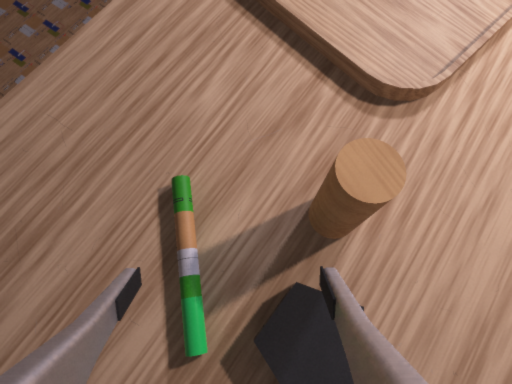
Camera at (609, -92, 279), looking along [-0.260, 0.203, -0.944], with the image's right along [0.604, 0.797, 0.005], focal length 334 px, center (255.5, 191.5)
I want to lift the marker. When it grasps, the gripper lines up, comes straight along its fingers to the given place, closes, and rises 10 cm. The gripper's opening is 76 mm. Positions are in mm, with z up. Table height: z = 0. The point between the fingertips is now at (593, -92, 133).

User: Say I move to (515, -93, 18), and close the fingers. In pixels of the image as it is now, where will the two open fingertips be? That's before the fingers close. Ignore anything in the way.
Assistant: (136, 211) and (230, 210)

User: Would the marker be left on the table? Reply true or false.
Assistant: true
